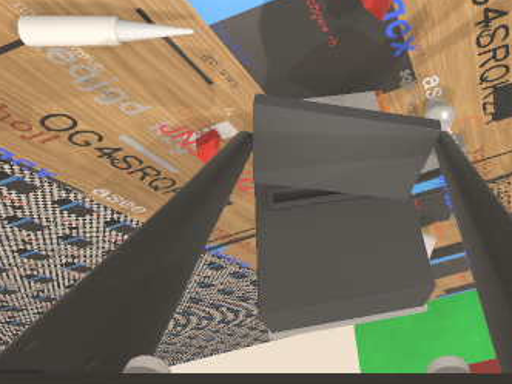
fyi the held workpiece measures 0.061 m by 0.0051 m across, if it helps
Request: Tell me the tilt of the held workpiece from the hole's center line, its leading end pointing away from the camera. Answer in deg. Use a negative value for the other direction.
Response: -5
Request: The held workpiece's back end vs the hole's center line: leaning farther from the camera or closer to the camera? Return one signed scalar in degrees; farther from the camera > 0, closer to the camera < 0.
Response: +5
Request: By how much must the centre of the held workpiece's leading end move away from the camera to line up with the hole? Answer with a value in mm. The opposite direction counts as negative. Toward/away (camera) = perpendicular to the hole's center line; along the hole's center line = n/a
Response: +22.7
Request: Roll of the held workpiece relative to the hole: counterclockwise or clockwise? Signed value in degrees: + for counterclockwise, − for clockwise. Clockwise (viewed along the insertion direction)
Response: -11
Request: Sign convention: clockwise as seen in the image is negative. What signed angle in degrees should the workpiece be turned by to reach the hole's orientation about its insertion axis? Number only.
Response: 11
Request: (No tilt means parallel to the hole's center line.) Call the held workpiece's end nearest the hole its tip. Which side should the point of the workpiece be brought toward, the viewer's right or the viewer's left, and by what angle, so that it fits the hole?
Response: The viewer's right, 11°
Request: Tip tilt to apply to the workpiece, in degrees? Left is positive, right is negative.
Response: -11°
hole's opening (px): (331, 190)
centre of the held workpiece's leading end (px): (332, 186)
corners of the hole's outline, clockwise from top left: (271, 193), (388, 177), (390, 186), (272, 203)
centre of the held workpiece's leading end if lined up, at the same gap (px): (327, 139)
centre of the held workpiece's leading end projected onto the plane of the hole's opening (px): (335, 231)
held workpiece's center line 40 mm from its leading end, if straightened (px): (327, 126)
